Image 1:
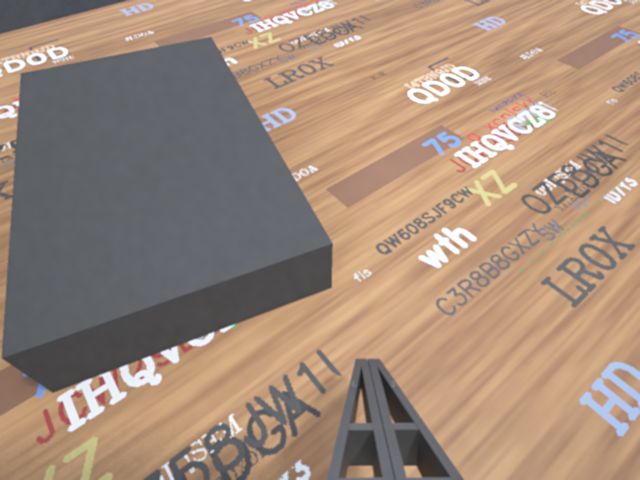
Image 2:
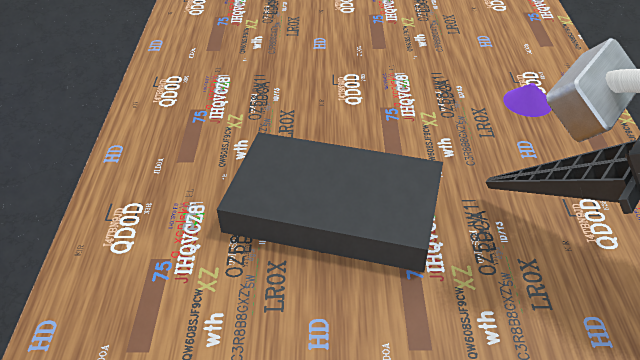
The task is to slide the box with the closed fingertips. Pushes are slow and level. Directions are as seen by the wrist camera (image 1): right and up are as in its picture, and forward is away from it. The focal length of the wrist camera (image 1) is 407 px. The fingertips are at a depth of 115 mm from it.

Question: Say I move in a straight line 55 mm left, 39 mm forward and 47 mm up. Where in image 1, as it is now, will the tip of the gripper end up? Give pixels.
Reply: (209, 212)

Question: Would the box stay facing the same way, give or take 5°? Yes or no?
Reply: Yes

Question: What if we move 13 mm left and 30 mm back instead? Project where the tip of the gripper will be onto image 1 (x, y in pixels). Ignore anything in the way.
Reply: (320, 414)

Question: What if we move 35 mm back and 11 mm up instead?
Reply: (388, 371)

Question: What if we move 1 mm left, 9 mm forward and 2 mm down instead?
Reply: (359, 367)
